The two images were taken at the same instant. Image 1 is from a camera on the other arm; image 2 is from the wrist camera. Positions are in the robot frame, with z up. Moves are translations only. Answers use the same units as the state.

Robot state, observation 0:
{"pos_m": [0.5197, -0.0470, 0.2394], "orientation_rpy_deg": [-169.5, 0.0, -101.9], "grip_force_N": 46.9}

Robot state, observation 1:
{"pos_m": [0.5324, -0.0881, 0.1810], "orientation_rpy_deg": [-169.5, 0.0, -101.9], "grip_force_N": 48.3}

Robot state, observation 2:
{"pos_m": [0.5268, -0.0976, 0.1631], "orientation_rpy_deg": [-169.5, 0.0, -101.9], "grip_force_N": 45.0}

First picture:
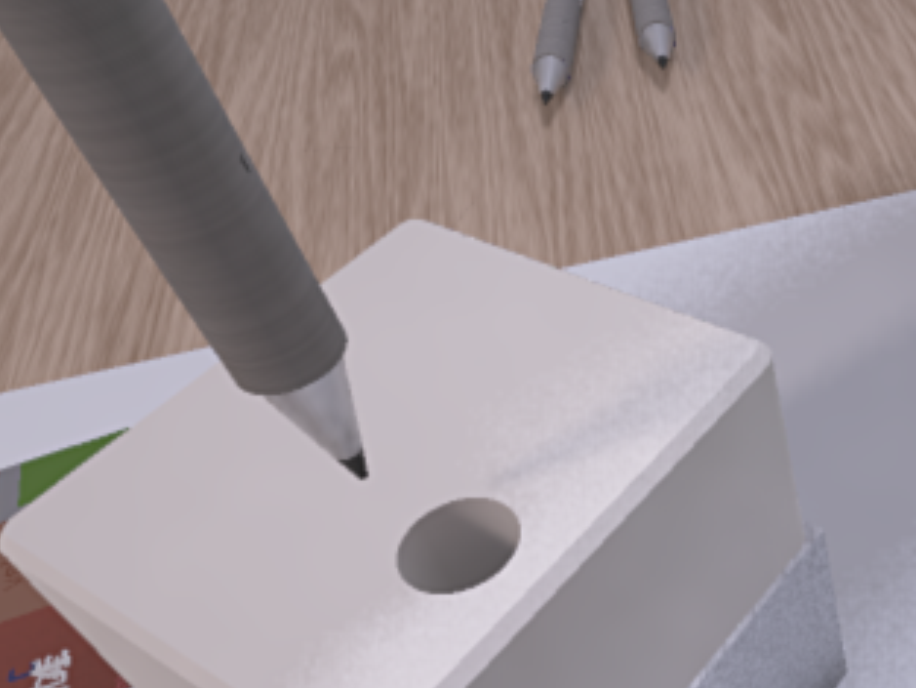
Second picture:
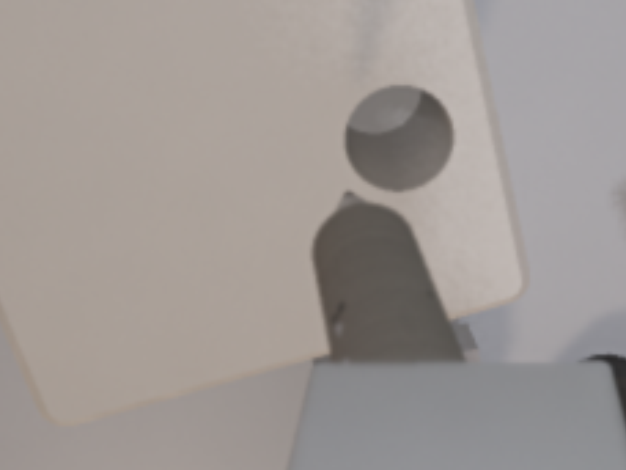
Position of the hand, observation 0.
[0.5197, -0.0470, 0.2394]
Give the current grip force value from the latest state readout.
45.0 N
